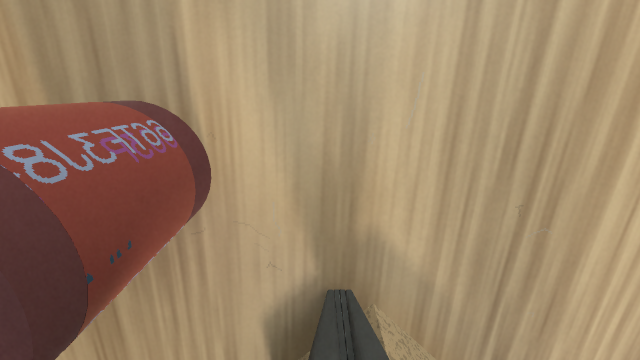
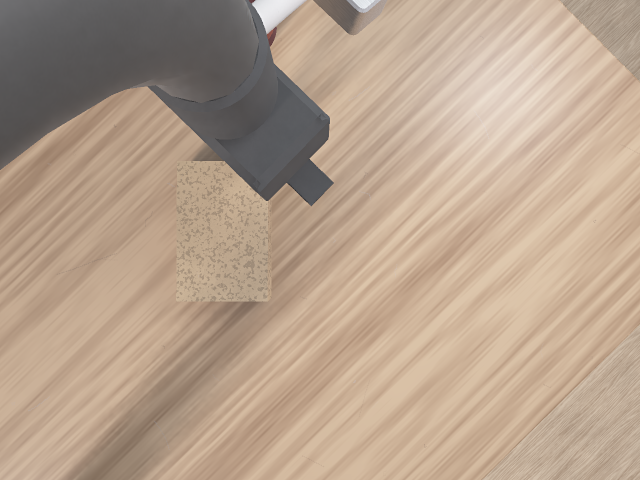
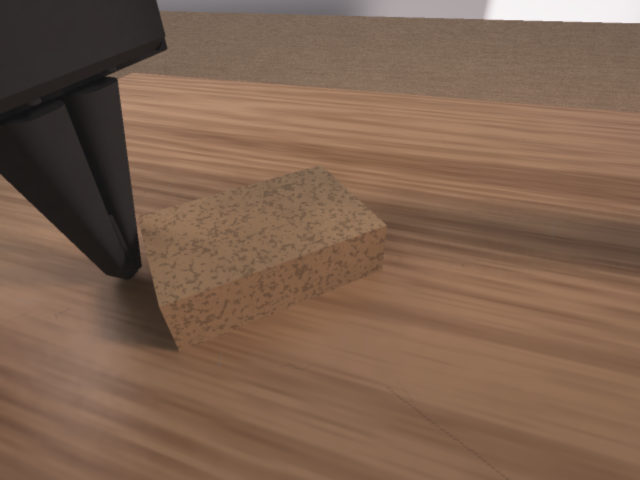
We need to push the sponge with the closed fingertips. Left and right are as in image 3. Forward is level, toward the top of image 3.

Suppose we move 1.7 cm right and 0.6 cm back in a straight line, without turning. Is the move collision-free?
No
